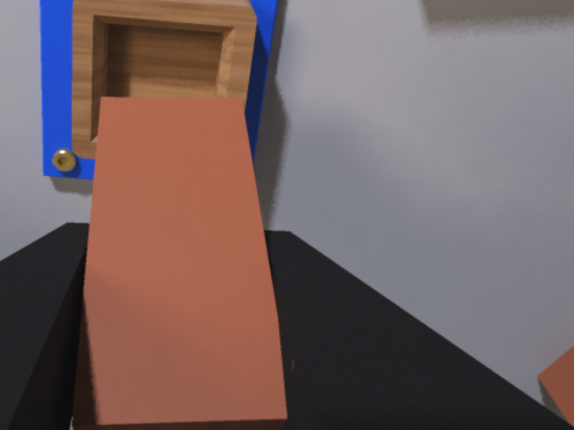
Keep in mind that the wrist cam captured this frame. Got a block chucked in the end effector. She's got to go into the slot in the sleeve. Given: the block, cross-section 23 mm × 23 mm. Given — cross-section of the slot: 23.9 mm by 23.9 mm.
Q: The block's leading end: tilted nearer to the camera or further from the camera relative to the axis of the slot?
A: Nearer

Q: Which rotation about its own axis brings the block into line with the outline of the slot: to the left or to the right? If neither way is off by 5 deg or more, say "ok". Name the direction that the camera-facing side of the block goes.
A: ok

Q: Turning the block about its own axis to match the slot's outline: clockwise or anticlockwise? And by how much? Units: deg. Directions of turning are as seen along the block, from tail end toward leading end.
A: Clockwise, 2.6 deg

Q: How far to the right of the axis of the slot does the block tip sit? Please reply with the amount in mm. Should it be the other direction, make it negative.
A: 3

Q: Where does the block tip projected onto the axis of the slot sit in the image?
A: (154, 126)

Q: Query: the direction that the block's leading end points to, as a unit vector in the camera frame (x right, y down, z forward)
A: [-0.04, -0.70, 0.71]

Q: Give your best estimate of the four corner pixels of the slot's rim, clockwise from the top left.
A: (103, 25), (224, 35), (211, 143), (100, 134)

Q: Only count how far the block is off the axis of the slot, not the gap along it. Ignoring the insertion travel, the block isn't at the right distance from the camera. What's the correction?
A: Bring it closer to the camera.

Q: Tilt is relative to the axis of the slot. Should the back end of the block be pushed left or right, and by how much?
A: Left, 5.5°

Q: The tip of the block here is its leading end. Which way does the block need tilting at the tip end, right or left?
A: Right

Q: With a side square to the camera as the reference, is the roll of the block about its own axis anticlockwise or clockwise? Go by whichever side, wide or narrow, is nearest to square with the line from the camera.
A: Clockwise

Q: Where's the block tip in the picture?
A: (170, 144)

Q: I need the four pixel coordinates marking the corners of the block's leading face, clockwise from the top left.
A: (100, 96), (241, 97), (228, 184), (108, 185)

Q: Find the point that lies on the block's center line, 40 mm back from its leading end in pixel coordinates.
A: (177, 373)
